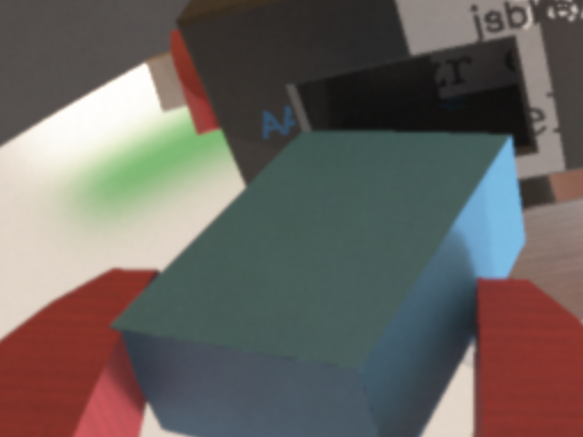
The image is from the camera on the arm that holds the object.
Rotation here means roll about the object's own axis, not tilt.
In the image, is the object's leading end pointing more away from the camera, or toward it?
away
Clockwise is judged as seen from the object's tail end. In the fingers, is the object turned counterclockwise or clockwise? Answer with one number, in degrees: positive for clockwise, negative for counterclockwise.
-11.6
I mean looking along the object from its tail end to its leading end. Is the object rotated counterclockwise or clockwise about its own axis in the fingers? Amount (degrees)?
11.6° counterclockwise
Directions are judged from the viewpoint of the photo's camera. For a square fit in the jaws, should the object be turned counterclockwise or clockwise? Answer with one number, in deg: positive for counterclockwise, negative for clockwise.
-11.6
